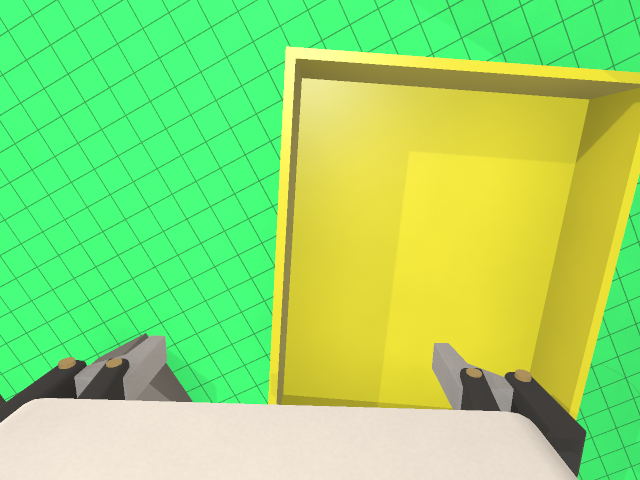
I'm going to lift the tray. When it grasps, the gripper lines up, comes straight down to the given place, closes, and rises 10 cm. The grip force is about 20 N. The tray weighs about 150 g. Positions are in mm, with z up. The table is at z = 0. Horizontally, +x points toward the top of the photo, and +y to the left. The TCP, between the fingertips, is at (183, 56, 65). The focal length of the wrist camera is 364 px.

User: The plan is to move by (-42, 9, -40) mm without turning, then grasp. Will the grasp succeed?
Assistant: Yes

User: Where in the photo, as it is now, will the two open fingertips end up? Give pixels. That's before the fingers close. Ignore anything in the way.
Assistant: (190, 385) and (388, 390)

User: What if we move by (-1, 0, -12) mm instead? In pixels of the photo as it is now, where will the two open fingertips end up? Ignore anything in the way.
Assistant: (179, 336) and (424, 343)

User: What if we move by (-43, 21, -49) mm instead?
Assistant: (174, 374) and (362, 379)

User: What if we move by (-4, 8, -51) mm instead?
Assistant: (193, 306) and (388, 311)
